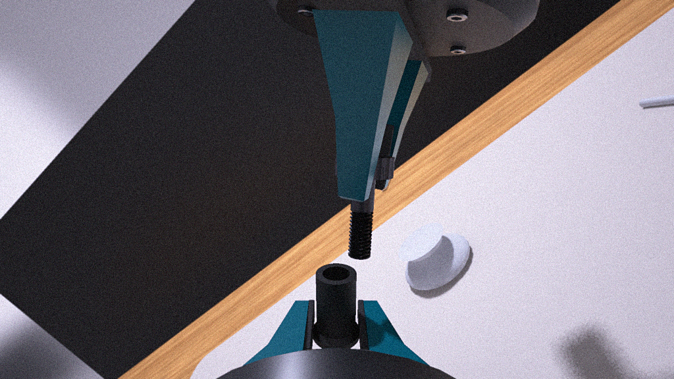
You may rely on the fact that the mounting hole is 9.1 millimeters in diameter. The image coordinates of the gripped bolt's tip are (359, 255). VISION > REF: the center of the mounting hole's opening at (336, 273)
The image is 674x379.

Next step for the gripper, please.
Tilt the gripped bolt's back end 2 degrees left and 7 degrees toward the camera, pivoting on its tip. Move the gripped bolt 8 mm left and 5 mm toward the camera. Then guide it straight in.
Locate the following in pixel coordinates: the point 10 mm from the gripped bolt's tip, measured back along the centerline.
(360, 227)
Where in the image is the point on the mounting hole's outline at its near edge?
(335, 280)
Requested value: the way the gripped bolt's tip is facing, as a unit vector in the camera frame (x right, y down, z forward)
[-0.05, 0.99, 0.16]
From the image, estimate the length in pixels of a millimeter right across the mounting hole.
3.0
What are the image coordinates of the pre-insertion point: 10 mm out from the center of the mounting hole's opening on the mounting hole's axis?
(336, 245)
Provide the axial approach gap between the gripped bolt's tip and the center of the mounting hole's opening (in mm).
4
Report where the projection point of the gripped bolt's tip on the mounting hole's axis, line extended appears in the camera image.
(336, 263)
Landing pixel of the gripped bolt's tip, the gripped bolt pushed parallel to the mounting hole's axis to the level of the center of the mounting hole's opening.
(359, 265)
